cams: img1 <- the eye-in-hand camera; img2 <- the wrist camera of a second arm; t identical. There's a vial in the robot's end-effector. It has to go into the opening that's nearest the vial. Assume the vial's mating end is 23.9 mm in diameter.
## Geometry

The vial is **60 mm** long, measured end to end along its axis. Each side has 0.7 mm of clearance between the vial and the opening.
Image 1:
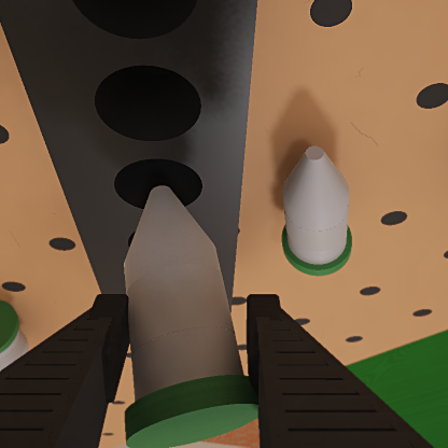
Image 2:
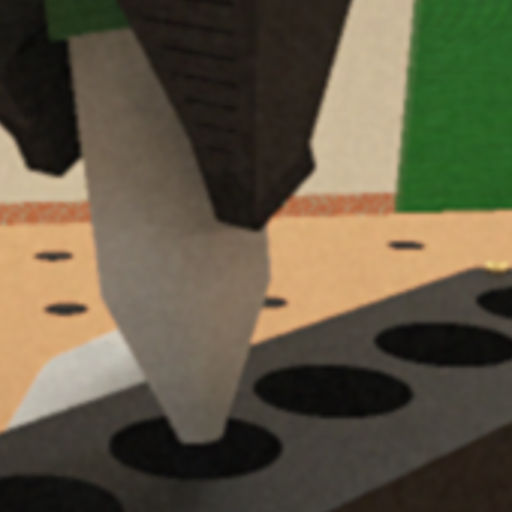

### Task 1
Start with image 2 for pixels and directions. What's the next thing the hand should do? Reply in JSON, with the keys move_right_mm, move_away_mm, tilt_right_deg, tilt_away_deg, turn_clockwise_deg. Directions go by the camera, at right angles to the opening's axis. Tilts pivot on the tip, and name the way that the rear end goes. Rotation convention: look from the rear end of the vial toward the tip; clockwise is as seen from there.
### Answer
{"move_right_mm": -0.8, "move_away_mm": -1.5, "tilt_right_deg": 7, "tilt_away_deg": -7, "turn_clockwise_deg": 0}
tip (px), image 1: (160, 191)
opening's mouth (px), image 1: (158, 186)
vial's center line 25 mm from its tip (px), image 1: (172, 271)
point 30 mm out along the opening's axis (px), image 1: (151, 286)
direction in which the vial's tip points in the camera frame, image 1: [-0.22, -0.72, 0.66]
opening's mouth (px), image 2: (195, 445)
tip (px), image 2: (200, 437)
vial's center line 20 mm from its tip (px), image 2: (186, 297)
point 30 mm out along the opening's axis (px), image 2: (200, 235)
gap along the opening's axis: 1 mm
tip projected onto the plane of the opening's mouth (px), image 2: (200, 441)
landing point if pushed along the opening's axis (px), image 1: (160, 190)
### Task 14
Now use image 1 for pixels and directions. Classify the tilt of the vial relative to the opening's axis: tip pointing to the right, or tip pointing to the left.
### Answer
left
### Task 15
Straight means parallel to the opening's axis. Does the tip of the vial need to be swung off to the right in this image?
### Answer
Yes.
